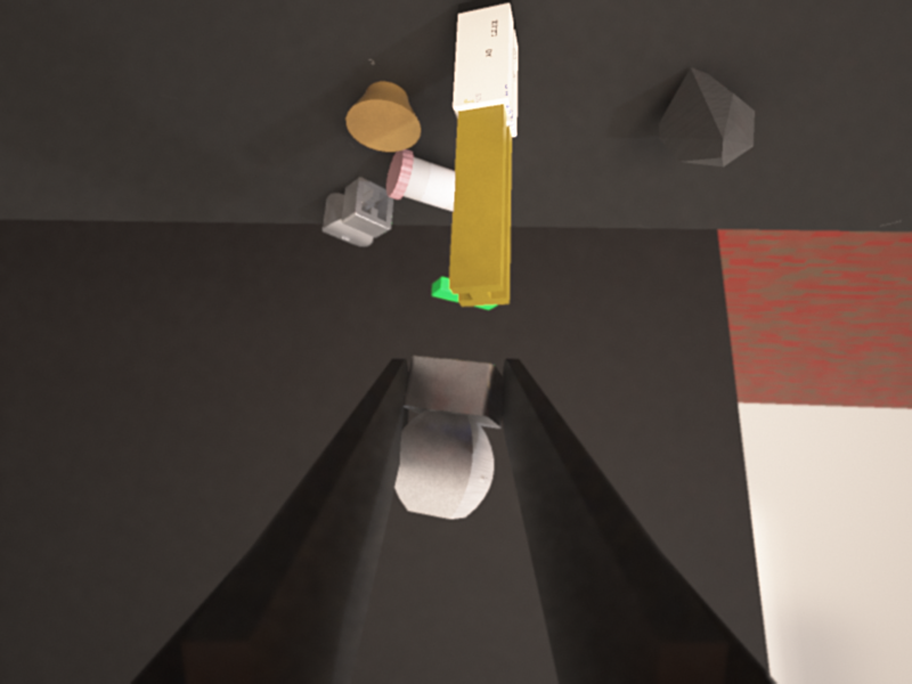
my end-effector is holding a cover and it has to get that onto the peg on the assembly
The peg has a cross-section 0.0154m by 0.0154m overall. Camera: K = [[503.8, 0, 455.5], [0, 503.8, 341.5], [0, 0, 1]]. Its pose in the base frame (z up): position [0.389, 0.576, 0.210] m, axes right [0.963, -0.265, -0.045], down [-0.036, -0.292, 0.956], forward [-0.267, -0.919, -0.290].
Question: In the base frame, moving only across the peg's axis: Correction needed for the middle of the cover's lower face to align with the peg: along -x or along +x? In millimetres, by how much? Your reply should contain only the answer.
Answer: 5 mm +x

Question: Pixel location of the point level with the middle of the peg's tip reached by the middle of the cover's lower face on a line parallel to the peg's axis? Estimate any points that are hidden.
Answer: (464, 297)

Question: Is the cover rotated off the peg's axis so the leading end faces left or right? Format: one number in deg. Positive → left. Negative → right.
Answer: -6.7

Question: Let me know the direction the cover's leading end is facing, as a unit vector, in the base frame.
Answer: [0.12, 0.00, -0.99]

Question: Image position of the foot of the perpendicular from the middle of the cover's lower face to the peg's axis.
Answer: (477, 369)

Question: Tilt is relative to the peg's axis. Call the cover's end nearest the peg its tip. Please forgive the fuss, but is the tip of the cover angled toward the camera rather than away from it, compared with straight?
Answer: Yes

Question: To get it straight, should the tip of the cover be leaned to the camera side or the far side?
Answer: Lean it 1.7° to the far side.

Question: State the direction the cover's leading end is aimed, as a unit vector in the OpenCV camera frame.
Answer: [0.16, -0.95, 0.26]

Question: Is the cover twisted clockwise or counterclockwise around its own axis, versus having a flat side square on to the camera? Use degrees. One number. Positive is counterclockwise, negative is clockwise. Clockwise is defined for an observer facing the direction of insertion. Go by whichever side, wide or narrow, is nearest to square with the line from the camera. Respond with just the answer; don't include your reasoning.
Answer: +15.8

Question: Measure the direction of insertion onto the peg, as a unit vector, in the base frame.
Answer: [0.00, 0.00, -1.00]

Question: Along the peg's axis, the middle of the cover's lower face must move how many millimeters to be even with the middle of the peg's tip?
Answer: 23 mm

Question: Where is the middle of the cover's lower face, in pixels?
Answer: (461, 369)

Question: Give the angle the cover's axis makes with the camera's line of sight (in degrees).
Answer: 78.1

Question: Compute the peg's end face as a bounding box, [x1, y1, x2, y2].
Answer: [449, 284, 508, 306]

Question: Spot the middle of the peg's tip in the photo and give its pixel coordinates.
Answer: (480, 296)

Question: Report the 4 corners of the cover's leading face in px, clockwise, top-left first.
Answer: (410, 354), (494, 363), (508, 382), (434, 374)

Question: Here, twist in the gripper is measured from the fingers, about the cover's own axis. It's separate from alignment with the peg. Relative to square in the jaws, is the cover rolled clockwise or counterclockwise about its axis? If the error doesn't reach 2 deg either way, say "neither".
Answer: Counterclockwise

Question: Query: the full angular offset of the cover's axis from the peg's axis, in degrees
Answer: 6.9
